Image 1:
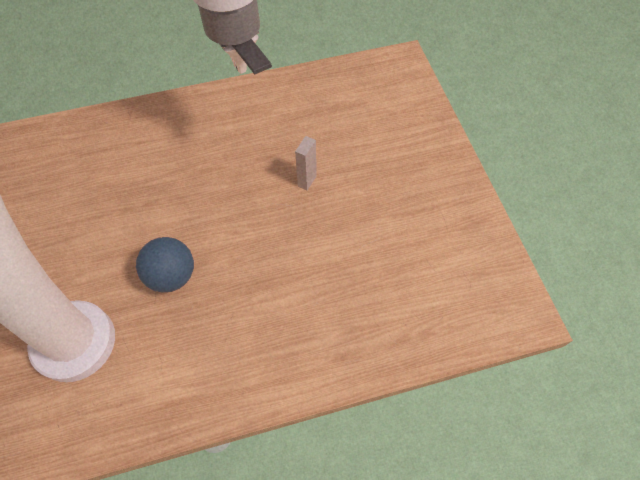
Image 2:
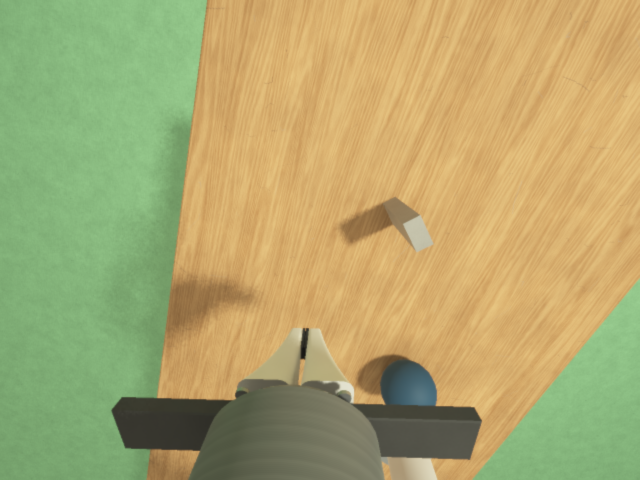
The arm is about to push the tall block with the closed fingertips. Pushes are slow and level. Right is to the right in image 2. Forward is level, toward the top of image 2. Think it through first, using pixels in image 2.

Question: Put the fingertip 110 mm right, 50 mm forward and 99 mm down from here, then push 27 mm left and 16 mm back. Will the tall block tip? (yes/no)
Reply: Center of mass: (404, 220)
Path: (444, 207) to (409, 224)
The push is 52 mm up, and the edge of the base is 7 mm past the center of mass.
Tipping takes table friction over about 0.1, and most tables have more.
Answer: yes
